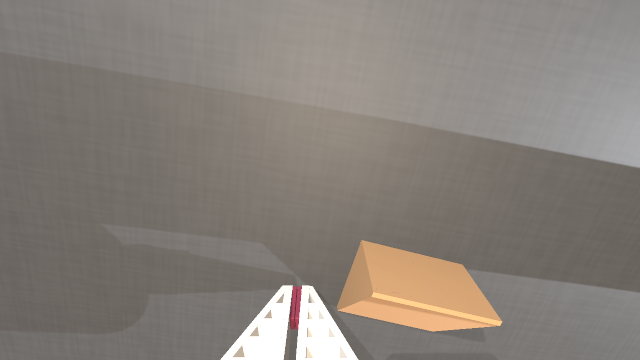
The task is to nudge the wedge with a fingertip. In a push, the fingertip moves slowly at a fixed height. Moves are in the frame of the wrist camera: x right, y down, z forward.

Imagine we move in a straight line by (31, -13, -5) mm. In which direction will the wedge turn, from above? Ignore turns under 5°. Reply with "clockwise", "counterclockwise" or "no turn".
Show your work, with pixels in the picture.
The push goes from (297, 291) to (367, 265).
In the picture, it goes mostly right.
The center of mass is at (408, 294). Projected to the push's height, it's at (404, 283).
The push's line passes above the center of mass.
Pushing right, above the center of mass, turns it clockwise.
Answer: clockwise

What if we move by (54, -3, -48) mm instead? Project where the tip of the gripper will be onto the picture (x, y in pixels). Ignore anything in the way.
(464, 338)

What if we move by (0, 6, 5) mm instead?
(298, 300)
